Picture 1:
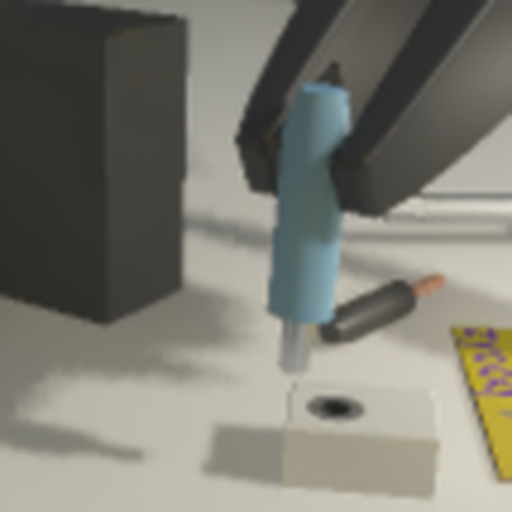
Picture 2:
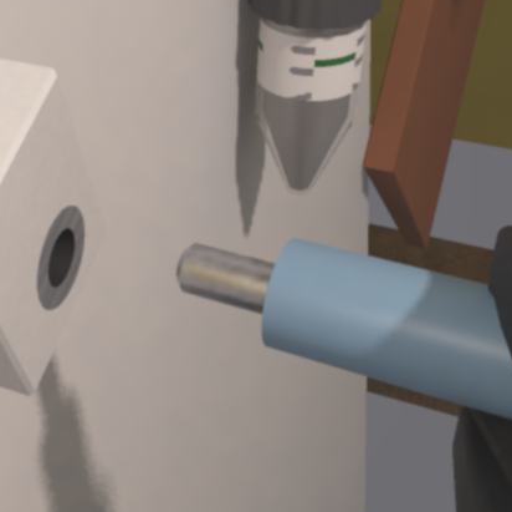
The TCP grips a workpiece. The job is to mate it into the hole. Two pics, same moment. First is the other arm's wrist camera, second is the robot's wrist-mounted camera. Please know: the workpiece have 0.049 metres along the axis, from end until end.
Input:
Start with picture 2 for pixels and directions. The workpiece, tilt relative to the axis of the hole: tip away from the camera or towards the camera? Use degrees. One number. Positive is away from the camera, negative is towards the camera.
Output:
3
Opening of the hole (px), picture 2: [61, 257]
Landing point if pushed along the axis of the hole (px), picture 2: [100, 245]
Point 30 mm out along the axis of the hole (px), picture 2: [355, 333]
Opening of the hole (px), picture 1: [335, 408]
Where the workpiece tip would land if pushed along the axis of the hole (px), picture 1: [290, 421]
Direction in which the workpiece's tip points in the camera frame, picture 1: [-0.06, 0.92, 0.38]
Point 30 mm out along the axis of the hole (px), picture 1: [347, 252]
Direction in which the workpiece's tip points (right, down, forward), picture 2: [-0.86, -0.21, 0.47]
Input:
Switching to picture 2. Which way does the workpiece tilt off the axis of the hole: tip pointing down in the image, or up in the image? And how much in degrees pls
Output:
1° up
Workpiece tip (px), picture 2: [183, 265]
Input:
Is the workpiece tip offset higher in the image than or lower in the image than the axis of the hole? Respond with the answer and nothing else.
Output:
Higher
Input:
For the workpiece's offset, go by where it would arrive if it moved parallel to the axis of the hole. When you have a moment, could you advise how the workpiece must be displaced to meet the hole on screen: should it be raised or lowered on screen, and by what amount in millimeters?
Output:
Lowered, 2 mm
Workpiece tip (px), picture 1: [293, 371]
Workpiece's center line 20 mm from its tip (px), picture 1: [304, 262]
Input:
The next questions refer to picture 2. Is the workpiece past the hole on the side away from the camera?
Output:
Yes
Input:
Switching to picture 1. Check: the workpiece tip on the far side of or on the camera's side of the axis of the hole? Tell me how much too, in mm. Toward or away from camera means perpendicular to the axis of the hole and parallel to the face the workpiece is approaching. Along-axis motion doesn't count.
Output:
7 mm to the camera's side
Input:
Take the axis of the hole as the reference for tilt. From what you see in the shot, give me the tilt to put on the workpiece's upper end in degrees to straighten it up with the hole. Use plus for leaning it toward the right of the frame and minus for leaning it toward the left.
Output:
-2°
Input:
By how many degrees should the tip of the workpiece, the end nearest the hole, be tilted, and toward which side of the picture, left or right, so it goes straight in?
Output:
2° to the right
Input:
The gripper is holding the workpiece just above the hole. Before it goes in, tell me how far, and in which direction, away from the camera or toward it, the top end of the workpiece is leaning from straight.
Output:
3 degrees, away from the camera
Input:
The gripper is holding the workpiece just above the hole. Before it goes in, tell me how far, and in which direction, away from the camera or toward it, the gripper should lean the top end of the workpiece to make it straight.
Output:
3 degrees, toward the camera
